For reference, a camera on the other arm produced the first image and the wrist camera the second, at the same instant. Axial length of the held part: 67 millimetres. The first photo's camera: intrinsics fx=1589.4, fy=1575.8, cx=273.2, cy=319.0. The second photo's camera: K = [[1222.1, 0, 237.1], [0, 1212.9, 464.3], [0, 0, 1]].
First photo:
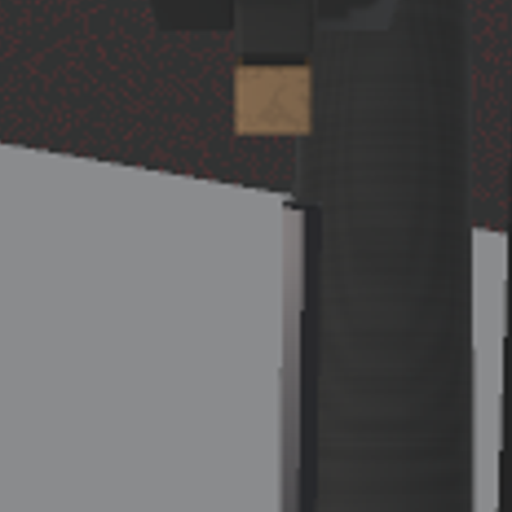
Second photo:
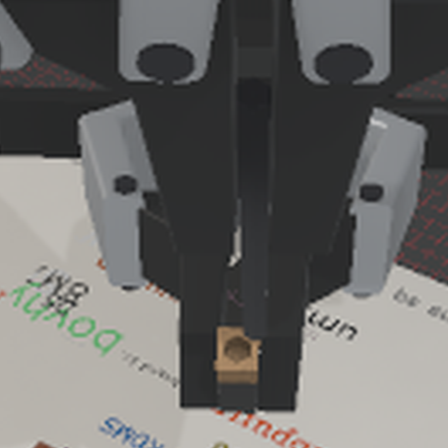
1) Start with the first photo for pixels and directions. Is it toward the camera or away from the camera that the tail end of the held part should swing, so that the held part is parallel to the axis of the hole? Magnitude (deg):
Toward, 1°
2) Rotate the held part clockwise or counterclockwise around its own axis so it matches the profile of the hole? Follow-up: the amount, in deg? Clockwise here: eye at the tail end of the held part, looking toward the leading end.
Unclear from this view: probably between 26° clockwise and 7° counterclockwise. A closer look or another angle would help.
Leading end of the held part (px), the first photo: [302, 202]
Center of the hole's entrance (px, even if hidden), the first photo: [273, 126]
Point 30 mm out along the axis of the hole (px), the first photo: [273, 432]
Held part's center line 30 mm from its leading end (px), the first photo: [298, 500]
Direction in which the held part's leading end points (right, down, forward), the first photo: [0.01, -0.95, -0.31]
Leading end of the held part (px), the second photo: [254, 329]
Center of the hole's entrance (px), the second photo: [237, 349]
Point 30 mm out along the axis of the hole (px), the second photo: [236, 271]
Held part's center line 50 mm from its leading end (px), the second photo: [253, 173]
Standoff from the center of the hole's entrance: 7 mm
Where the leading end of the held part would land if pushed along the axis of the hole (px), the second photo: [254, 345]
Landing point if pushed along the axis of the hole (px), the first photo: [302, 127]
